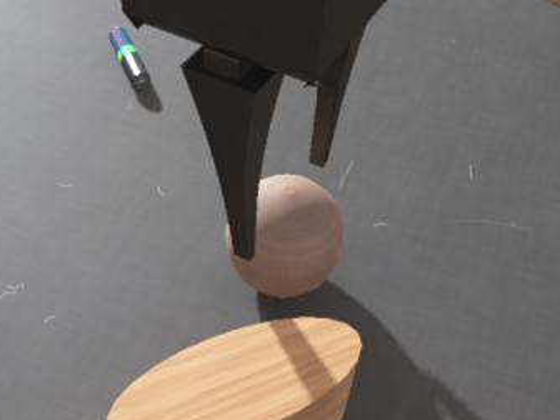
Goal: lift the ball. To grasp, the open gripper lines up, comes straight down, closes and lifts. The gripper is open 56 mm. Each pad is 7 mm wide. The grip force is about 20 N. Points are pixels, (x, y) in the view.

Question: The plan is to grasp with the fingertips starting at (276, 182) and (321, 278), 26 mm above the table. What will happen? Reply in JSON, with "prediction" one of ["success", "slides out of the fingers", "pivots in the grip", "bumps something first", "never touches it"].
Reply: {"prediction": "success"}
